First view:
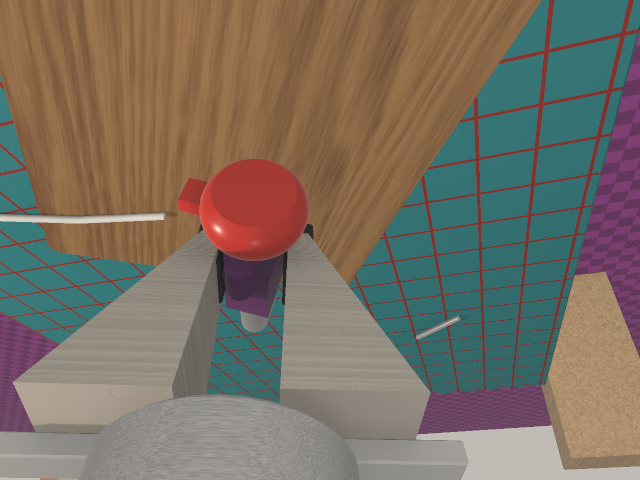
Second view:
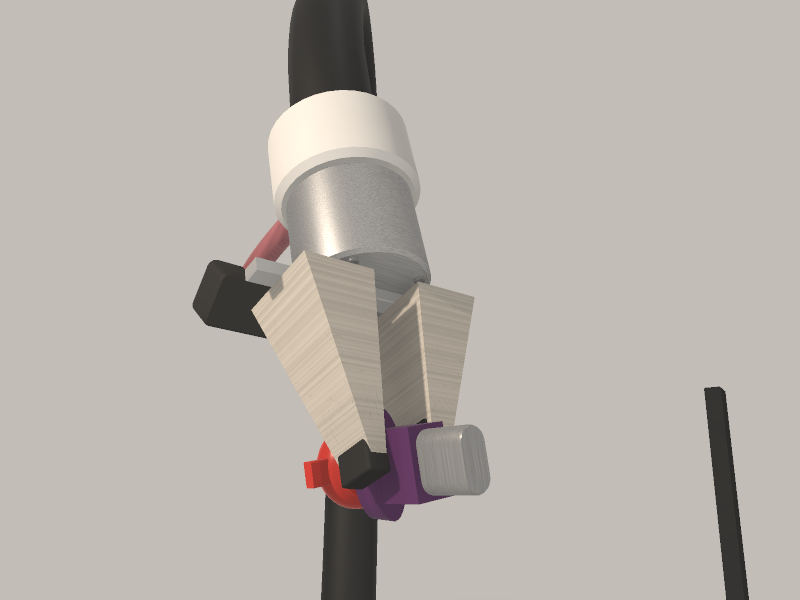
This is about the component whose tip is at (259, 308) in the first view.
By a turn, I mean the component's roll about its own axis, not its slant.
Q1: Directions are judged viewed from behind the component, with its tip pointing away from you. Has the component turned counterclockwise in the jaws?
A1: No
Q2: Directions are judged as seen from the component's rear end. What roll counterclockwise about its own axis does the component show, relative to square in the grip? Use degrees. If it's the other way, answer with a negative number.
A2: -13
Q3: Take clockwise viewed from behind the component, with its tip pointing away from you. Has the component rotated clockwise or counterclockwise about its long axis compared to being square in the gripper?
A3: Clockwise
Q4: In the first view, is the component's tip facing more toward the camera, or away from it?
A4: Away
